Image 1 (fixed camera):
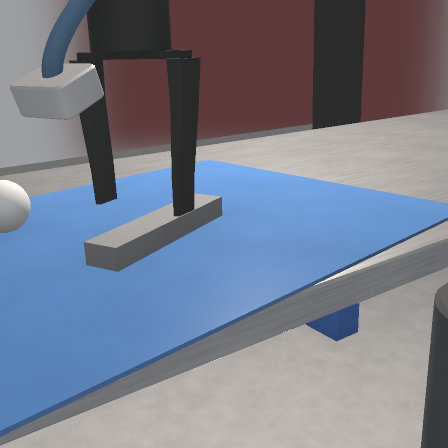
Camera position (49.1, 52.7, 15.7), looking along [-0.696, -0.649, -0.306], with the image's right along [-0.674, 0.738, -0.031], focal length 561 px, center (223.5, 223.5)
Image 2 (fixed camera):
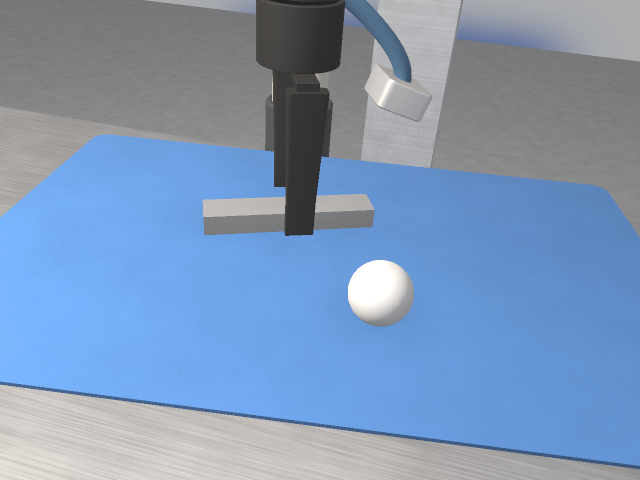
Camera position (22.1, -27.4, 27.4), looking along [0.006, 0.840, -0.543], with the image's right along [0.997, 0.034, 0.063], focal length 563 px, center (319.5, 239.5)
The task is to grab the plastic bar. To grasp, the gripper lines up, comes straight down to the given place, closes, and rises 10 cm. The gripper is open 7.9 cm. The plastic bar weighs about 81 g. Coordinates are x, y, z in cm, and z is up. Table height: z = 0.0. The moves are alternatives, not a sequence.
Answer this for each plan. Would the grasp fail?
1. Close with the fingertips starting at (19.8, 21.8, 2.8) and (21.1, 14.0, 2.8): Yes.
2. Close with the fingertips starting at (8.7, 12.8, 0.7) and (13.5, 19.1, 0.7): Yes.
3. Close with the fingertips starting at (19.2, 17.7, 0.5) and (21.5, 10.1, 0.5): Yes.
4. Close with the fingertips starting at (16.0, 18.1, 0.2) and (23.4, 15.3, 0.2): Yes.
